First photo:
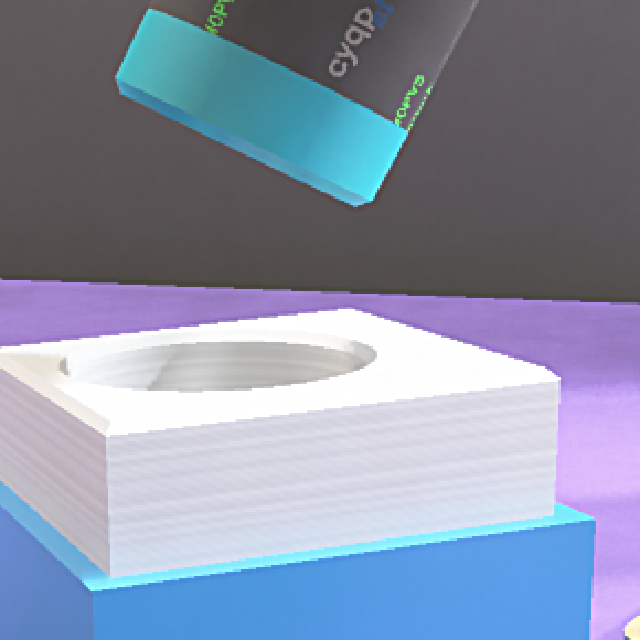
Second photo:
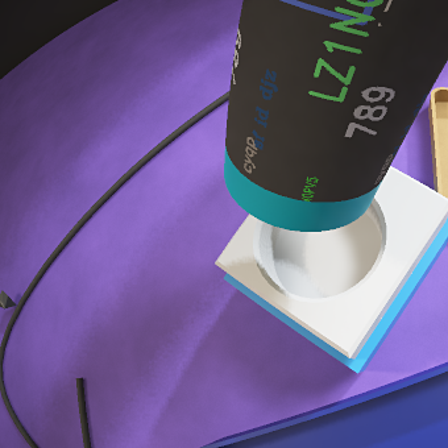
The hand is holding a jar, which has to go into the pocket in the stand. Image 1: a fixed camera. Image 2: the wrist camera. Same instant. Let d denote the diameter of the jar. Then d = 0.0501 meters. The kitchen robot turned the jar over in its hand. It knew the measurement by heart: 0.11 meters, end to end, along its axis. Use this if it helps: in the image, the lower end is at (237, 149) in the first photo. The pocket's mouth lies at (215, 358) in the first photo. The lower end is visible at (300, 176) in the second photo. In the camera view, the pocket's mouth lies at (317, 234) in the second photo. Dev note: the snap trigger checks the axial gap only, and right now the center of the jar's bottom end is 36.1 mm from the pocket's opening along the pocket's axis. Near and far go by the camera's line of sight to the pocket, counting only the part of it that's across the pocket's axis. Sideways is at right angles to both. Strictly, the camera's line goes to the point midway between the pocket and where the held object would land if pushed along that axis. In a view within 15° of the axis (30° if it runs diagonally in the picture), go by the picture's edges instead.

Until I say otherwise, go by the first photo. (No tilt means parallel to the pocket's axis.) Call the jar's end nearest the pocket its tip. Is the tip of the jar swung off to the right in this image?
No.
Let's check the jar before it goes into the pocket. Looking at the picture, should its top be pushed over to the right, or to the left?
Left
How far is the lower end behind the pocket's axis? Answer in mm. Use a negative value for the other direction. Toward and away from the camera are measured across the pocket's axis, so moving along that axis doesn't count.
6
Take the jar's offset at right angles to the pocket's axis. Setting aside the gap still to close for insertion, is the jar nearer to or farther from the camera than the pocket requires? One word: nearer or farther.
farther
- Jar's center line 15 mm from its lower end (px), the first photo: (277, 69)
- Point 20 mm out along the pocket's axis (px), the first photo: (213, 246)
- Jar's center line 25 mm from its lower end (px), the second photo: (317, 114)
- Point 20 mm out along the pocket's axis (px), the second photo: (307, 215)
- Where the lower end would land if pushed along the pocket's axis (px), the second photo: (319, 217)
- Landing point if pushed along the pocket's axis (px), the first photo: (240, 350)
